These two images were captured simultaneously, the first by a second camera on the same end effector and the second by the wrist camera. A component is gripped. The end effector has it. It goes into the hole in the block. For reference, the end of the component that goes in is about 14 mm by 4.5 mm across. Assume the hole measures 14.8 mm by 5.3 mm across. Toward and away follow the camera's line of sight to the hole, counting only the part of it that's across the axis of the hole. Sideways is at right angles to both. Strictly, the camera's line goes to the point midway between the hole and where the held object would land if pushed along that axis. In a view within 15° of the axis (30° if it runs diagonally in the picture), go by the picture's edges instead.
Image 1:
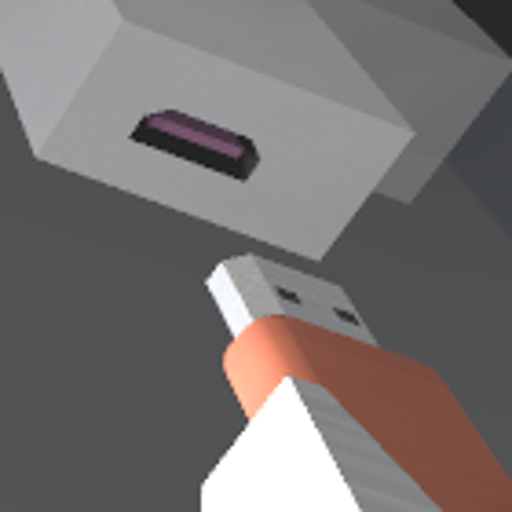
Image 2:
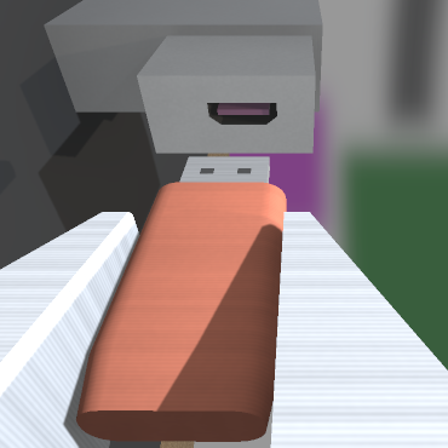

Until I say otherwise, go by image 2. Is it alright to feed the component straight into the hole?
Yes. It's lined up and straight, so guide it straight in.
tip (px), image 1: [281, 285]
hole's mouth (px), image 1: [199, 142]
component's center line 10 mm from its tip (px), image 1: [337, 380]
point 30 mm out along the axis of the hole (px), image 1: [342, 391]
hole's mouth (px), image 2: [242, 114]
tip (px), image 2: [230, 166]
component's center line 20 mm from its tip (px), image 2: [210, 254]
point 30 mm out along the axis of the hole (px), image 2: [222, 210]
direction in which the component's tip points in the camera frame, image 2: [0.00, -0.59, 0.81]
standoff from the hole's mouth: 18.8 mm
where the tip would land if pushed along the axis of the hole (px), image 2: [241, 113]
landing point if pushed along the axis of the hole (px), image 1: [200, 144]
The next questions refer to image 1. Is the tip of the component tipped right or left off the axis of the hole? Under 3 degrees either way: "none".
none
